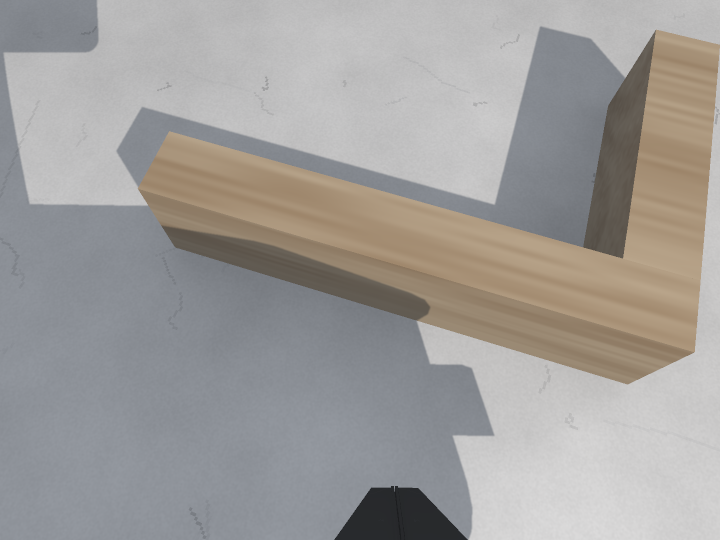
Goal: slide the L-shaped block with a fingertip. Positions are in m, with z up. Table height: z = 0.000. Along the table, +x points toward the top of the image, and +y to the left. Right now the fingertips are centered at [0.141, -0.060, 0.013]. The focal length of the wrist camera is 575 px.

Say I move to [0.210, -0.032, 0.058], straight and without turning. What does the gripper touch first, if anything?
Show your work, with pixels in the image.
Path of the gripper's tip: [394, 496] to [259, 101]
Height above the table: 0.013 m to 0.058 m
Nothing is in the way.
Answer: Nothing
